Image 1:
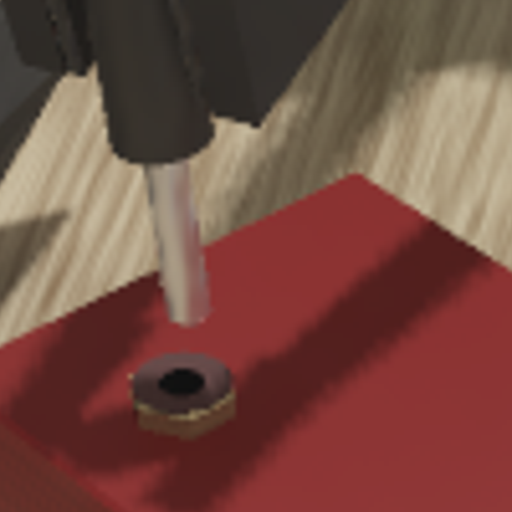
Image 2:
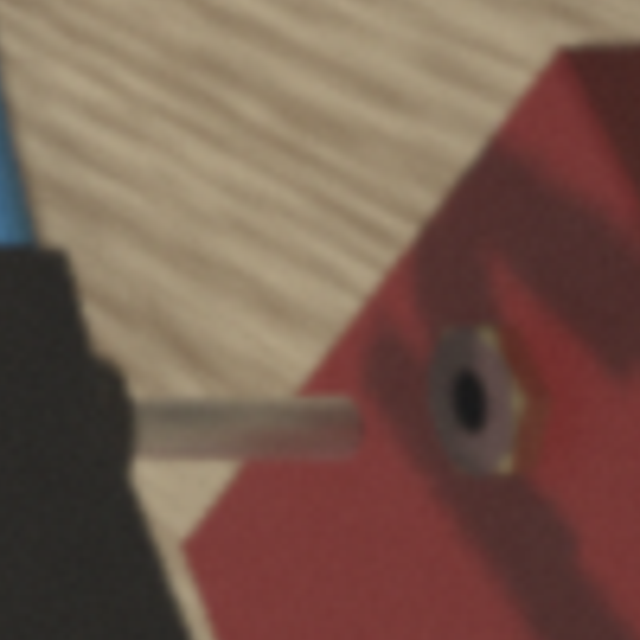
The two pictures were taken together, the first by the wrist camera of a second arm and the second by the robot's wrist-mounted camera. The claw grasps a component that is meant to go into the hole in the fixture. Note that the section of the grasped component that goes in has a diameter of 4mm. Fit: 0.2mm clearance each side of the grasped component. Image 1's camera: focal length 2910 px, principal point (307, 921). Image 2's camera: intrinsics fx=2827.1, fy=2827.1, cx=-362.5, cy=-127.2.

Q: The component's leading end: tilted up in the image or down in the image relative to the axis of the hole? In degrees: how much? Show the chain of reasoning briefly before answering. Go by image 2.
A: Leading end at (351, 427)
10 mm back along its center line: (214, 428)
If it were straight, that would be at (211, 440)
The difference has a component of 12.3 px up in the image
At about 16.41 px/mm, that's 12.3 / 16.41 = 0.7 mm
Its tail end leans asin(0.7 / 10) = 4° that way, so its leading end points down in the image
=> 4° down
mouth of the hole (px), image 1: (181, 382)
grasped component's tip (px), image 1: (190, 317)
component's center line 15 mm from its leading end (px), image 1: (167, 168)
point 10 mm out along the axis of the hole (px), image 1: (176, 291)
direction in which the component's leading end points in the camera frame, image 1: [0.11, 0.70, 0.70]
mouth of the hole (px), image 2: (470, 401)
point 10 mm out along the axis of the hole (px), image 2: (332, 414)
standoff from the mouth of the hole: 8.0 mm
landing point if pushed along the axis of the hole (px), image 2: (460, 417)
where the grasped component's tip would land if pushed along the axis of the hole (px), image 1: (194, 389)
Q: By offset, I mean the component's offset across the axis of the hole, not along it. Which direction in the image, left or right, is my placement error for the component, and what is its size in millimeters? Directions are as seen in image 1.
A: Right, 1.1 mm
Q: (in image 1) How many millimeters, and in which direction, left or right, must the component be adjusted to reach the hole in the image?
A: 1.1 mm, left
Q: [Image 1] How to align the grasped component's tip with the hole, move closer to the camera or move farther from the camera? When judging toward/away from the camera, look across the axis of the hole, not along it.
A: farther
